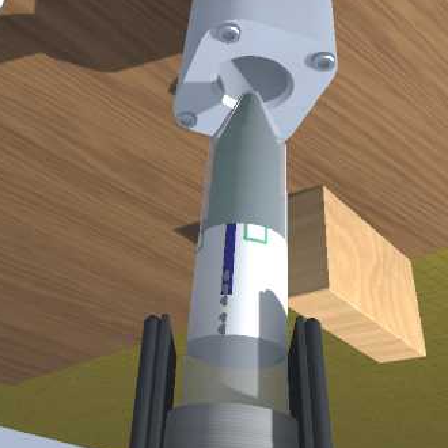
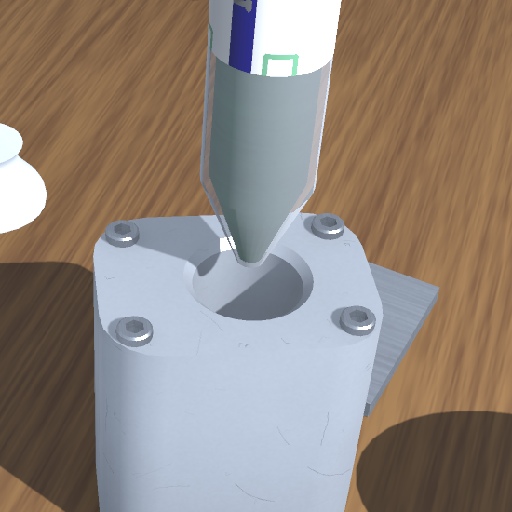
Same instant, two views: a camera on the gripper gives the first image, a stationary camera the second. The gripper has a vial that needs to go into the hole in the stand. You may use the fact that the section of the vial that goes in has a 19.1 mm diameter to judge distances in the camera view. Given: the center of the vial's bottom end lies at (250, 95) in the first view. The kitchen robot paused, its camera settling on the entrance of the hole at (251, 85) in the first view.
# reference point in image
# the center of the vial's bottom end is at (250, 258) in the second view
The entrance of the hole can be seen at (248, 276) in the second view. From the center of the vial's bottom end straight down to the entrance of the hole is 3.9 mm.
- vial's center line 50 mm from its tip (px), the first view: (240, 281)
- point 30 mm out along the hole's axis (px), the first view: (246, 180)
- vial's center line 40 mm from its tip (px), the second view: (269, 55)
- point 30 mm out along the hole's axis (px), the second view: (262, 133)
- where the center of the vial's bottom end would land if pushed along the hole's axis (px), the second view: (248, 276)
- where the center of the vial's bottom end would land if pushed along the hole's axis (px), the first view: (251, 84)
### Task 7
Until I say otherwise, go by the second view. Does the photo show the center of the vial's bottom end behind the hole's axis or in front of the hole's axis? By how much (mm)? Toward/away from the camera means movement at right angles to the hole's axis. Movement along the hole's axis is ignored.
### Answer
behind, 0.2 mm
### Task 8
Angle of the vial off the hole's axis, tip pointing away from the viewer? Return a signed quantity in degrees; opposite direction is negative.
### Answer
0
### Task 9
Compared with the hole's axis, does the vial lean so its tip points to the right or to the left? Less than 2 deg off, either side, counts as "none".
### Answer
none
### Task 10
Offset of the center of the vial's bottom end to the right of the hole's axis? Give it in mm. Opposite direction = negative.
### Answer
-0.1
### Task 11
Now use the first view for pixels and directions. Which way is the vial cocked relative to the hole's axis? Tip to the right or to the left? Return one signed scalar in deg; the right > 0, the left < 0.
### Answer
0
